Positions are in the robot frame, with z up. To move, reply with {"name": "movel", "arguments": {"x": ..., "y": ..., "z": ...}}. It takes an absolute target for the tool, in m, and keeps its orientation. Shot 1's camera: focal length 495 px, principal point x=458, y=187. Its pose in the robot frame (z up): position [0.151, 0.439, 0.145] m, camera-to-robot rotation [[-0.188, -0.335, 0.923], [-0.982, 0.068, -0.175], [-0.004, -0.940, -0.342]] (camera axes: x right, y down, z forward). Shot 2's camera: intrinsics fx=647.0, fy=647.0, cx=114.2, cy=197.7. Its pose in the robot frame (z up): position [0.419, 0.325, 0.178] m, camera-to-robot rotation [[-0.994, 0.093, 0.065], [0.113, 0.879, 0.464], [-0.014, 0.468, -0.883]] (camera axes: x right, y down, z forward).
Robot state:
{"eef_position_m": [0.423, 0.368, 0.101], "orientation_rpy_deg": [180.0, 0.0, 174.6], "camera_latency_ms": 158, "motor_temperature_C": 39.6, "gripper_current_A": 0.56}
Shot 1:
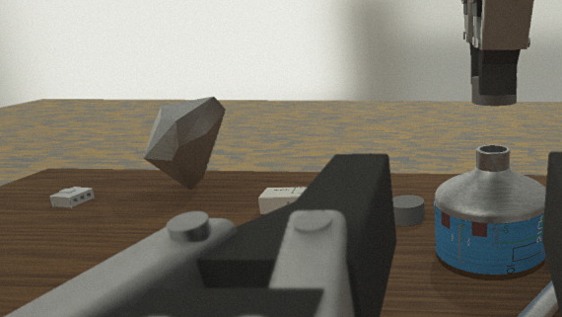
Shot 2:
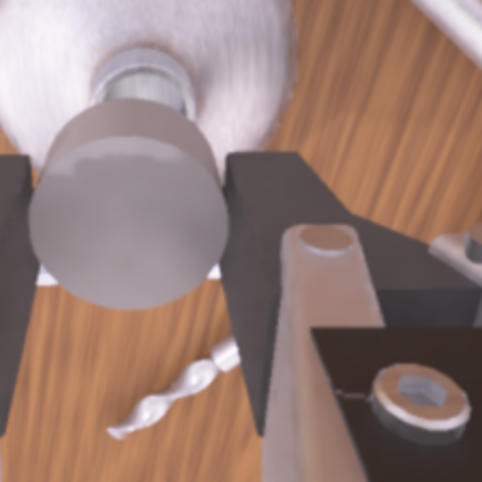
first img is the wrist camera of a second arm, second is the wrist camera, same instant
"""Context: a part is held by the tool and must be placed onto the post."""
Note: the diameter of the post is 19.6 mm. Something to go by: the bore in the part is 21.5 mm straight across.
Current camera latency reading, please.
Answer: 158 ms
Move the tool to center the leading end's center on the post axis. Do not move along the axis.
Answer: {"name": "movel", "arguments": {"x": 0.421, "y": 0.369, "z": 0.101}}
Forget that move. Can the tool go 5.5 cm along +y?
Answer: {"name": "movel", "arguments": {"x": 0.423, "y": 0.423, "z": 0.101}}
